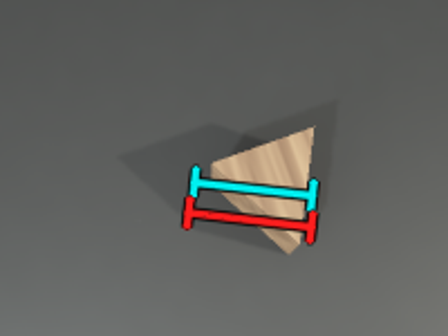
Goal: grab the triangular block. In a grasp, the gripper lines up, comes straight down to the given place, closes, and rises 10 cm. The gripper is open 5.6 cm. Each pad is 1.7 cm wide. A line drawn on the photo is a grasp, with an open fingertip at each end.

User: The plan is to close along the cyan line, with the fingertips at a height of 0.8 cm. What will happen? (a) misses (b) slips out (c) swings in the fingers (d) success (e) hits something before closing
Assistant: d
